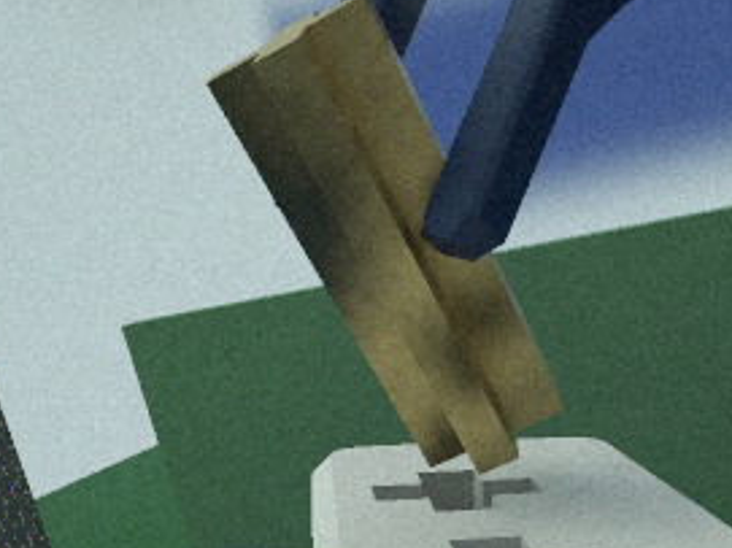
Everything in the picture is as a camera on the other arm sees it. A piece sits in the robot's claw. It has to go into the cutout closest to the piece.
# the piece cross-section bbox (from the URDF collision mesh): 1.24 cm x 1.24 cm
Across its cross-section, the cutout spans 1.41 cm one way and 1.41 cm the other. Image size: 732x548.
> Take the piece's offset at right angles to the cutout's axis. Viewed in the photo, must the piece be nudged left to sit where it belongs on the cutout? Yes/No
Yes
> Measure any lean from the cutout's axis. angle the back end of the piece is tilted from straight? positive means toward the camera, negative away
+19°
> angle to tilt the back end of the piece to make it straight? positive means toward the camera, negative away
-19°
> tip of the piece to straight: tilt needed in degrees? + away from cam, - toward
-19°
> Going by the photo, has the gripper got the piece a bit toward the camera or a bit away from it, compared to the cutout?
A bit away from the camera, 1.7 mm.
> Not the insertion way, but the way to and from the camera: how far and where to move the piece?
1.7 mm closer to the camera
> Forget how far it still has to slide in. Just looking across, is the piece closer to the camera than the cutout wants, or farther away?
farther away
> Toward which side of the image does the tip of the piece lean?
Right
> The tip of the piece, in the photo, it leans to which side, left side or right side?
right
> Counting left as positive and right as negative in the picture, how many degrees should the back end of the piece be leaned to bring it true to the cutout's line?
-25°
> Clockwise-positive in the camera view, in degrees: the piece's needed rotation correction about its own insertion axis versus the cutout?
-11°
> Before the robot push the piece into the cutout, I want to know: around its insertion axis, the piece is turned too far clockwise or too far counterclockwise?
Too far clockwise
